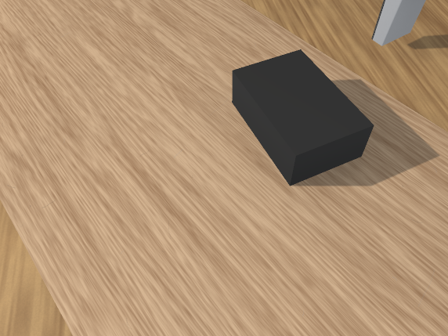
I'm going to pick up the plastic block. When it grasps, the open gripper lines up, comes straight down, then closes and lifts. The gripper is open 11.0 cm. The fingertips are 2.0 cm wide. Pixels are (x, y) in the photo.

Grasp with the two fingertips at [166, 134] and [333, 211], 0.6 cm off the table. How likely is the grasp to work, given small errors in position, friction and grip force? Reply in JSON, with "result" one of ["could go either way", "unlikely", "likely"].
{"result": "unlikely"}
